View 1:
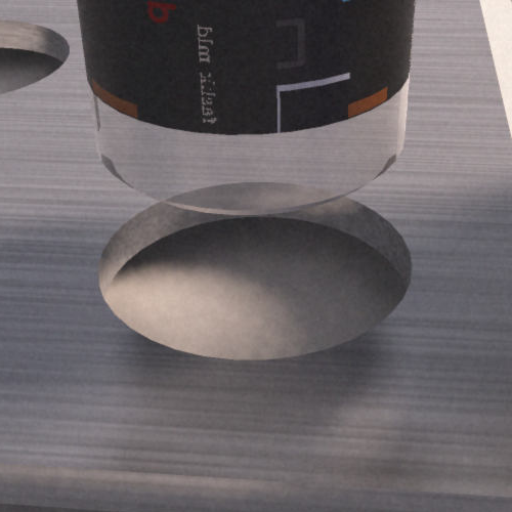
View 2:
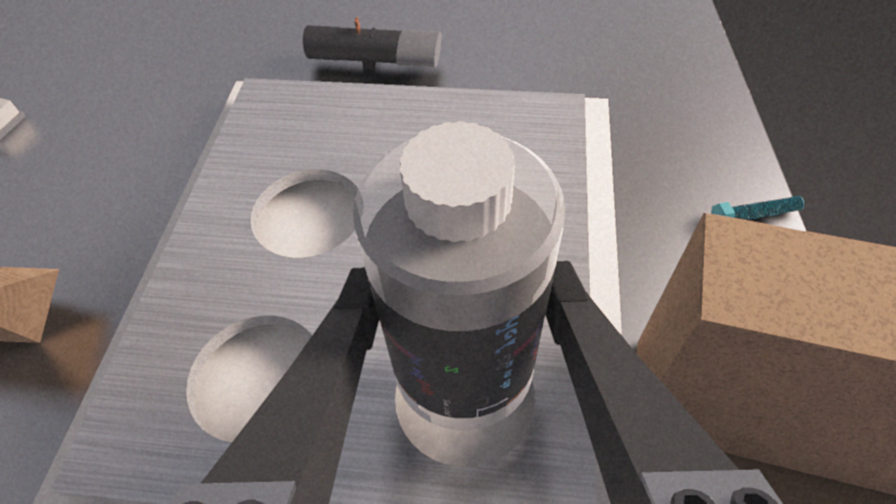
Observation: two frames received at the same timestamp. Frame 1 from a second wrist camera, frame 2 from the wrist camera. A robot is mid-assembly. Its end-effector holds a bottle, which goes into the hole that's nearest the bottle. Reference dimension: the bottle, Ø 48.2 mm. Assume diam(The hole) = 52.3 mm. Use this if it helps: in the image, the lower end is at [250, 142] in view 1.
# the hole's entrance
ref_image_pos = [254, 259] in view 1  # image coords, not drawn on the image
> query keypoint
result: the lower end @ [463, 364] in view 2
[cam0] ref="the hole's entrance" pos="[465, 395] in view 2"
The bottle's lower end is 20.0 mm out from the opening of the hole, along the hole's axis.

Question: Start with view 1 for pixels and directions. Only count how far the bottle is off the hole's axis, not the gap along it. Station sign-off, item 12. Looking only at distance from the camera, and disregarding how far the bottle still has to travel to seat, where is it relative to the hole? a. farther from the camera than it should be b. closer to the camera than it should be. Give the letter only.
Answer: a

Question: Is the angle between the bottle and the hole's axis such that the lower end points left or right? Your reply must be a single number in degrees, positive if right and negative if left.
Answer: 0

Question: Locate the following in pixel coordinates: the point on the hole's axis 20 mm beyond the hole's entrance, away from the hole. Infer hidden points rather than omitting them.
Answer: [252, 152]

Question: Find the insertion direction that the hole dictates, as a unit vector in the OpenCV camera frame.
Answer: [0.02, 0.82, 0.58]

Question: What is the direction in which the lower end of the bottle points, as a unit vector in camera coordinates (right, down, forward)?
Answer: [0.02, 0.82, 0.58]

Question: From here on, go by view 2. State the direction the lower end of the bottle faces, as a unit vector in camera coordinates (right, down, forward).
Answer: [0.04, 0.57, 0.82]

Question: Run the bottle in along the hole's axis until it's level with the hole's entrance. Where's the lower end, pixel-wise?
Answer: [464, 386]

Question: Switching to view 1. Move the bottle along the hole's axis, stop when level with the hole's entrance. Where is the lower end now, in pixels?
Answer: [253, 247]

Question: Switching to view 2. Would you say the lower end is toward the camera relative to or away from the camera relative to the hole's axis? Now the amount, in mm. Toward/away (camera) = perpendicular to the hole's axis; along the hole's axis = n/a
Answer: away, 3.5 mm

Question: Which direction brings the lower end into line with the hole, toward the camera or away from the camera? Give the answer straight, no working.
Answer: toward
